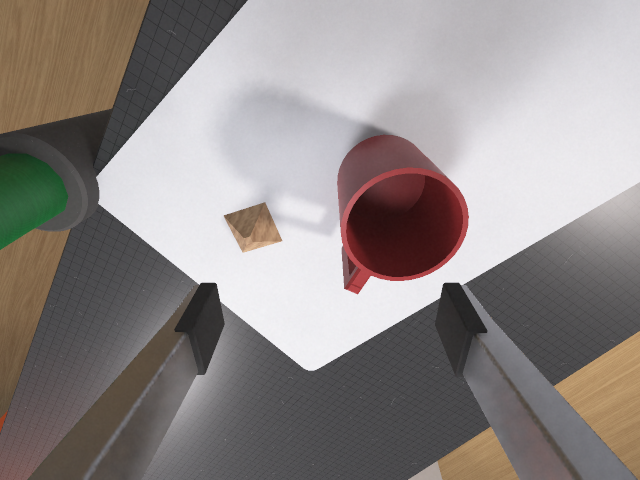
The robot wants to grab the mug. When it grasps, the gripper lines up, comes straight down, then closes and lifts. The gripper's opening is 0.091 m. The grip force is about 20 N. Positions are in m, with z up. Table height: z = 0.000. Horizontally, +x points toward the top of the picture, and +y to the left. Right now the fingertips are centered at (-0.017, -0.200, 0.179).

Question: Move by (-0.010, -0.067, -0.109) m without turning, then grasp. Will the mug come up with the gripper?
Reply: No

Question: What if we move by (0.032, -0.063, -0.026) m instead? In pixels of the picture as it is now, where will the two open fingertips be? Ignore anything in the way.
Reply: (368, 211) and (578, 210)

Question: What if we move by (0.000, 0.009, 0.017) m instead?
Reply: (185, 332) and (426, 333)

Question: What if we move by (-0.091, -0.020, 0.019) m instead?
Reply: (275, 470) and (457, 473)

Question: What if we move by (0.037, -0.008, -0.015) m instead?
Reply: (238, 209) and (462, 208)

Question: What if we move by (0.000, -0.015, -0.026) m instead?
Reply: (267, 269) and (454, 269)

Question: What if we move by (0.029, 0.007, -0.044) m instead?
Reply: (224, 201) and (408, 200)

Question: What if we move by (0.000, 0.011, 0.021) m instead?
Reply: (176, 340) and (425, 341)

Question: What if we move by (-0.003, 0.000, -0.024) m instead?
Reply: (235, 277) and (422, 277)
